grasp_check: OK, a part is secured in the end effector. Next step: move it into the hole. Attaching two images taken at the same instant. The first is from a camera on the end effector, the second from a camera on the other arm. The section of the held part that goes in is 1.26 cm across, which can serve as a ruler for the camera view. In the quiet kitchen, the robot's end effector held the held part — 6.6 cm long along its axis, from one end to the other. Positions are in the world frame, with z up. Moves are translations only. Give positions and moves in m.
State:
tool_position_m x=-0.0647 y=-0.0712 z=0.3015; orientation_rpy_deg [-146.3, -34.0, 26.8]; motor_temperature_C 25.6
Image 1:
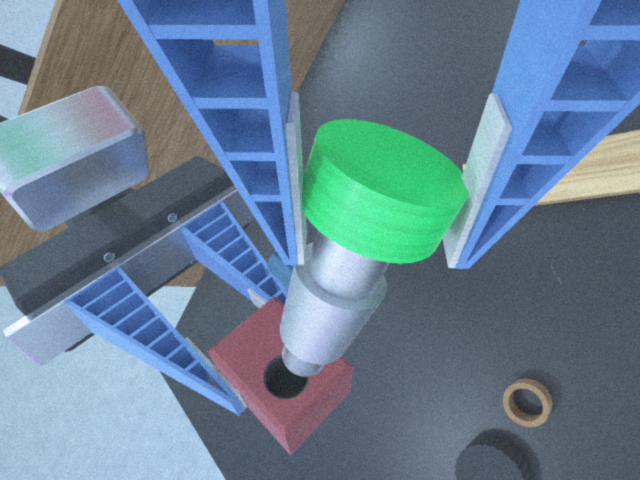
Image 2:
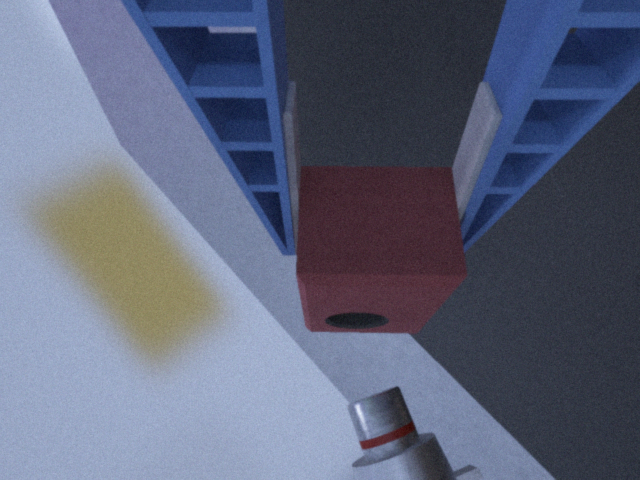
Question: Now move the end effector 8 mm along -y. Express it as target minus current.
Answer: x=0.0000 y=-0.0080 z=0.0000
